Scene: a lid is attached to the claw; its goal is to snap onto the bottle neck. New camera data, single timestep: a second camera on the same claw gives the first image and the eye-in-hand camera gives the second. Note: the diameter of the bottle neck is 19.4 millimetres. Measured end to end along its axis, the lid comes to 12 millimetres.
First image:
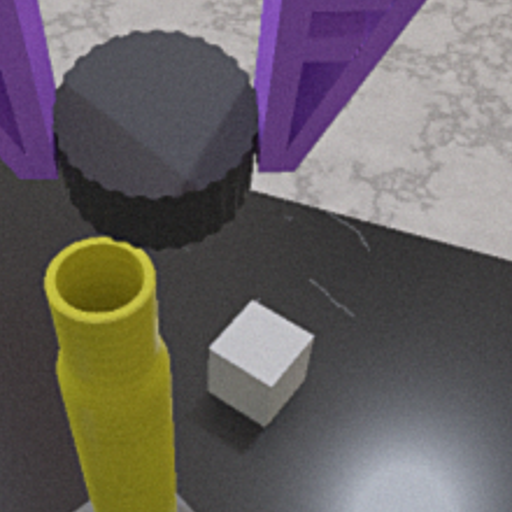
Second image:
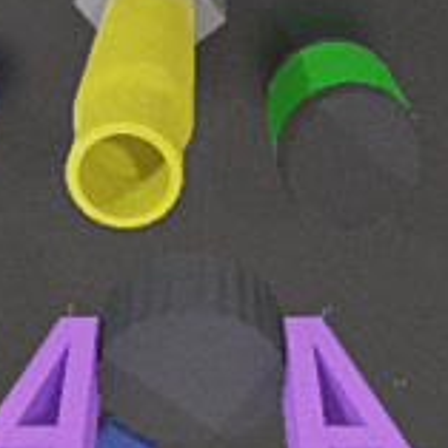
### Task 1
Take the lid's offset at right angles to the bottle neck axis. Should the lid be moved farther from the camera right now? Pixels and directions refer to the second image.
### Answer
No
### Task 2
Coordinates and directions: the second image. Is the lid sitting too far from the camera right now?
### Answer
Yes
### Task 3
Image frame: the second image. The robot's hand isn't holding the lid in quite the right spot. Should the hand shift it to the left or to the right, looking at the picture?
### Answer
It should shift it to the left.
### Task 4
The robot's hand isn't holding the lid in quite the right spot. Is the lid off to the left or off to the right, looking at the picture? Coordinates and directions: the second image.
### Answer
It's off to the right.
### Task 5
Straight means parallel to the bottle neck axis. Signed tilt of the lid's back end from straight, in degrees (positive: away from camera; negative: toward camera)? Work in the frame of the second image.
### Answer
+11°
